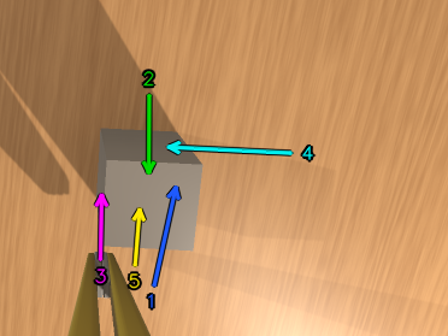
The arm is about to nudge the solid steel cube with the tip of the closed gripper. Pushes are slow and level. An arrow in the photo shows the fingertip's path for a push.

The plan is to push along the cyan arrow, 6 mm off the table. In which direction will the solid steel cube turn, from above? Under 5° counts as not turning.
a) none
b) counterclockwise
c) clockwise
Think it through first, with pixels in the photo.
The push goes from [290, 152] to [169, 147].
In the photo, it goes mostly left.
The center of mass is at [142, 183]. Projected to the push's height, it's at [138, 172].
The push's line passes above the center of mass.
Pushing left, above the center of mass, turns it counterclockwise.
Answer: b
